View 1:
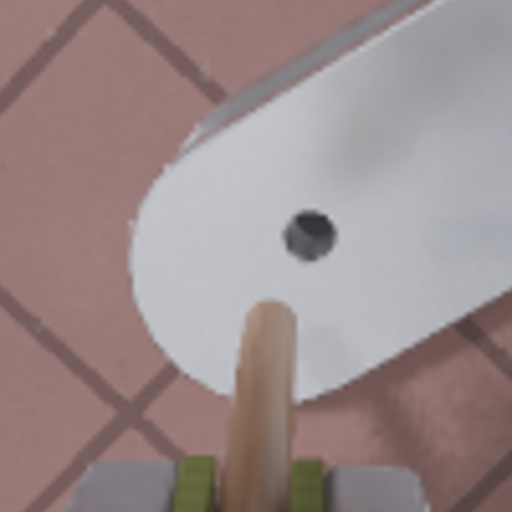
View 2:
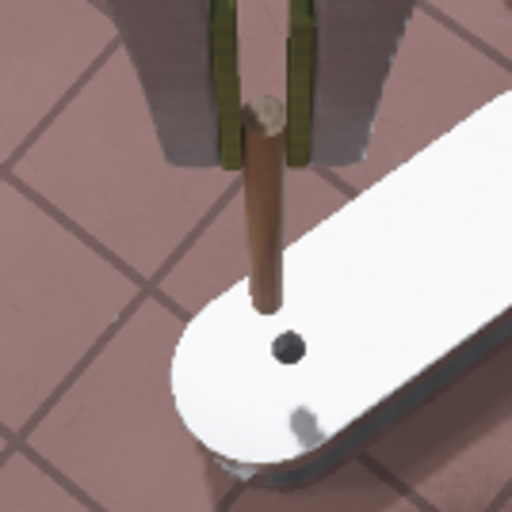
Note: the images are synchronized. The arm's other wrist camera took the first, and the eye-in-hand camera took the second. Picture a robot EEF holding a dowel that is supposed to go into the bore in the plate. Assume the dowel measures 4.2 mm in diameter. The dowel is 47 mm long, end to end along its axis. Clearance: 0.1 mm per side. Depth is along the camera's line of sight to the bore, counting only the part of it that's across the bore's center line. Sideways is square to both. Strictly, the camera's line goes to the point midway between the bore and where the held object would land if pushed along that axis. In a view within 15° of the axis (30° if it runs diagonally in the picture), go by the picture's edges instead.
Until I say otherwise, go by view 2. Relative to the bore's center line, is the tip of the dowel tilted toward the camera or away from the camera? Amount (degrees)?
toward, 1.6°

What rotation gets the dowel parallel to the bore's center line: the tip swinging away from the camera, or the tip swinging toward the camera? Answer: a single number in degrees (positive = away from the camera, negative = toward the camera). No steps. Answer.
+1.6

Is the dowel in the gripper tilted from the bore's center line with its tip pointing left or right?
left

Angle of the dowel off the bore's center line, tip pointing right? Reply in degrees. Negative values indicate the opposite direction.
-7.7

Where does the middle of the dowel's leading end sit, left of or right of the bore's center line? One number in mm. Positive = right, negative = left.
0.0

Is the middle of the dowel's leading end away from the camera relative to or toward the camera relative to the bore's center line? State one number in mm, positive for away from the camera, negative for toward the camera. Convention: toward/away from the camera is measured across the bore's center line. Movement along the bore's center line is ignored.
0.0
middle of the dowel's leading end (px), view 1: [270, 326]
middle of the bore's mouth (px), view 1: [309, 237]
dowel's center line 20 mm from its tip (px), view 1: [262, 405]
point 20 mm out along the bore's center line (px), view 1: [278, 310]
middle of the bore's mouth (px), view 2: [288, 347]
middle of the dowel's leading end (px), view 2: [267, 299]
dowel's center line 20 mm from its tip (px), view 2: [266, 235]
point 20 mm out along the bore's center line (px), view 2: [271, 308]
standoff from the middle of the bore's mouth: 23.9 mm
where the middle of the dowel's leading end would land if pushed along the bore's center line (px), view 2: [288, 347]
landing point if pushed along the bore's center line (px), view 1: [309, 236]
